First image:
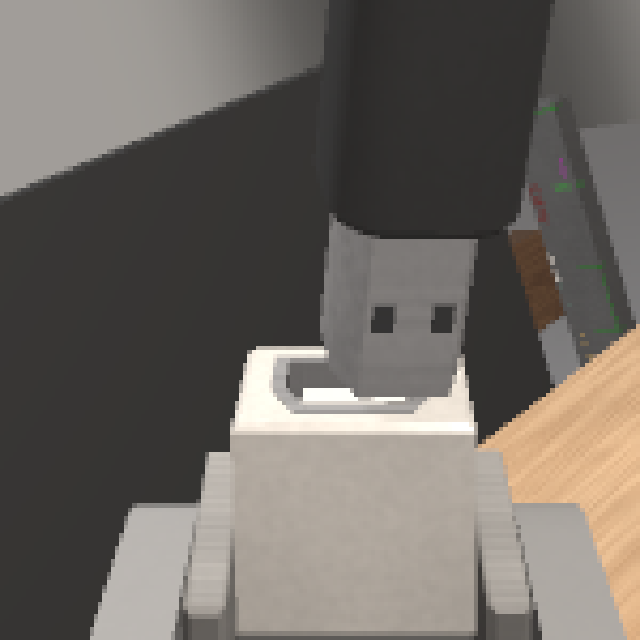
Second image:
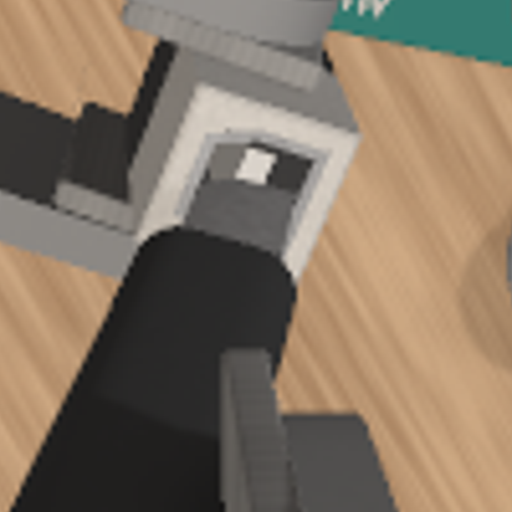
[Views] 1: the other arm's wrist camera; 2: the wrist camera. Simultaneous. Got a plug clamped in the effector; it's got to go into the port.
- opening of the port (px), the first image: [353, 383]
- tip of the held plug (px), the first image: [391, 364]
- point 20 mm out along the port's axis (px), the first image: [350, 61]
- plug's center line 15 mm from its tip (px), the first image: [418, 145]
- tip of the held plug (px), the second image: [240, 225]
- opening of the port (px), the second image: [248, 191]
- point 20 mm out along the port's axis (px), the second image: [279, 322]
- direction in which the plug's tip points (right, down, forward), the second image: [0.26, -0.31, 0.91]
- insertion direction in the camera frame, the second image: [-0.01, -0.31, 0.95]
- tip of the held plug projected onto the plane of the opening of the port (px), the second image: [238, 218]
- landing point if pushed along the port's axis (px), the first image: [391, 382]

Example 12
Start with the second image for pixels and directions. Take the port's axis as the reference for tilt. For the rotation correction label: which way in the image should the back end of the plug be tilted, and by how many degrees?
Right, 15.3°

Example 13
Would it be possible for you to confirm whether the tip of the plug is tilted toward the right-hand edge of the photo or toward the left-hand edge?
It is tilted toward the right-hand edge.

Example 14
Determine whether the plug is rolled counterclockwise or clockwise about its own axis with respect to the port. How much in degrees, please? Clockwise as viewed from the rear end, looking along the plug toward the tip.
9.8° counterclockwise

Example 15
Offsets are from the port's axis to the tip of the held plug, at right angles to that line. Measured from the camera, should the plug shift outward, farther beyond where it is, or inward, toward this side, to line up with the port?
Inward

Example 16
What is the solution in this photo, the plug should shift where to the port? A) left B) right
B

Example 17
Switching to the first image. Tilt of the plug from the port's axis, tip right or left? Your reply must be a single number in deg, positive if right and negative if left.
-5.9

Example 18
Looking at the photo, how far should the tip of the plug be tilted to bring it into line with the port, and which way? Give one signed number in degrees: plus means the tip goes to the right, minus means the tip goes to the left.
5.9°
